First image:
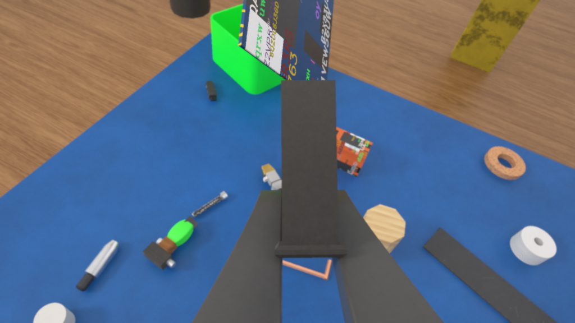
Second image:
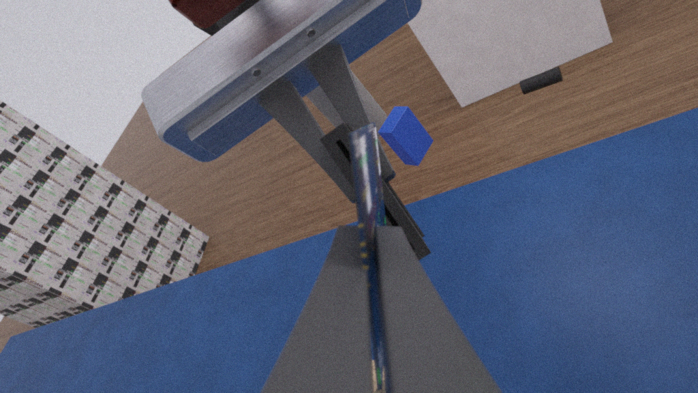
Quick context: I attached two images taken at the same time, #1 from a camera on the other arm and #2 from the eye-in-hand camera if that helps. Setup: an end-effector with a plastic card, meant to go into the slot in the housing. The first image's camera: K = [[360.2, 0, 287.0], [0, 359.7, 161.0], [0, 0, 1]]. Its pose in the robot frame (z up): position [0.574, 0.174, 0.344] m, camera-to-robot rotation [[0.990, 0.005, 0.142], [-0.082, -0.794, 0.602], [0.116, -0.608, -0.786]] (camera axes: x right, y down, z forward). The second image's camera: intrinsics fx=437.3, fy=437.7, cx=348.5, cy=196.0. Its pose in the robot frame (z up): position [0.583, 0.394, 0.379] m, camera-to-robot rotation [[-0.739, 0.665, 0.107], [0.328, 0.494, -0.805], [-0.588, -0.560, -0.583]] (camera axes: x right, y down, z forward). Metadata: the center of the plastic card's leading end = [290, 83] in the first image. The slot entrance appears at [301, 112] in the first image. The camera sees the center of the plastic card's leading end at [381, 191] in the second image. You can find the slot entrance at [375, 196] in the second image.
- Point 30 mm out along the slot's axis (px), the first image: [300, 19]
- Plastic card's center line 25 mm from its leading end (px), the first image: [298, 6]
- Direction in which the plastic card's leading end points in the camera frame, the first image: [-0.10, 0.99, -0.11]
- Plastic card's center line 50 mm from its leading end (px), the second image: [374, 223]
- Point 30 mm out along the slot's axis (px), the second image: [377, 206]
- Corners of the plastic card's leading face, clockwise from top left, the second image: [373, 125], [375, 125], [389, 253], [387, 253]
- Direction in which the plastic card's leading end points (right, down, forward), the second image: [0.11, -0.19, 0.98]
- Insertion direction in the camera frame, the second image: [0.04, -0.11, 0.99]
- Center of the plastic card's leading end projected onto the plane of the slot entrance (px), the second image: [380, 189]
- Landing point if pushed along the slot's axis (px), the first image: [290, 111]
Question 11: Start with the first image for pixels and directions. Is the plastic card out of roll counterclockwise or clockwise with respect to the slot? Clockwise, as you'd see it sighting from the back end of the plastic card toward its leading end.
Clockwise
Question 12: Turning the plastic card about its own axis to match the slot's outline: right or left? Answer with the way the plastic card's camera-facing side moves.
Right
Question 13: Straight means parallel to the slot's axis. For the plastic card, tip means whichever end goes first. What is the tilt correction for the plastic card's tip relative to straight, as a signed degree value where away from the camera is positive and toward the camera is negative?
+2°
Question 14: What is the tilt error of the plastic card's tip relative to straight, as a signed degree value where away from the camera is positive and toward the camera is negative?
-2°
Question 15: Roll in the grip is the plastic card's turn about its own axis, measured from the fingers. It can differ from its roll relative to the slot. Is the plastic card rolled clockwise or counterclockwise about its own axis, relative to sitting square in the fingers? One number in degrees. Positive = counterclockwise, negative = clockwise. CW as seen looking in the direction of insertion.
+8
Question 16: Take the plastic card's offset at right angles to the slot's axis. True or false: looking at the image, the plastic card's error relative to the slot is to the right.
False
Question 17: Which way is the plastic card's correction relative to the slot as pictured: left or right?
Right
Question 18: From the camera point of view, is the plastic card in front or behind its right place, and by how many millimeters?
In front, 1 mm
